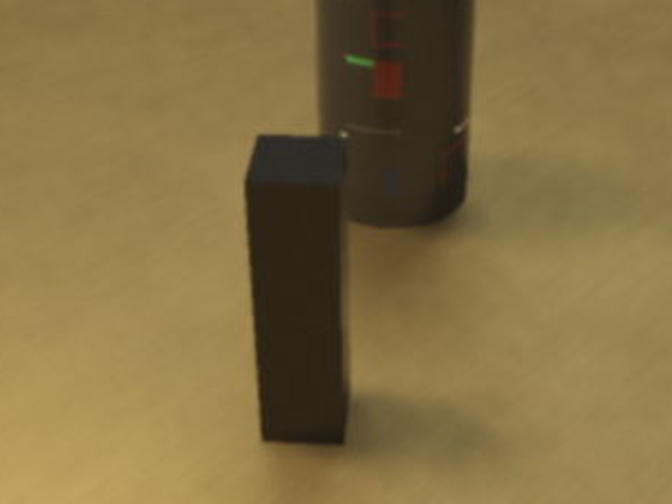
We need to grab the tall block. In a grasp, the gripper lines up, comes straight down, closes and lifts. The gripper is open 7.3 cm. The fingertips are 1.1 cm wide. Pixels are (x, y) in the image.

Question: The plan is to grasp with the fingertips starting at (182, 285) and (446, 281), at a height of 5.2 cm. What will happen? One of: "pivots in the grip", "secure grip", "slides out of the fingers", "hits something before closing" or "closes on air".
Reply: secure grip
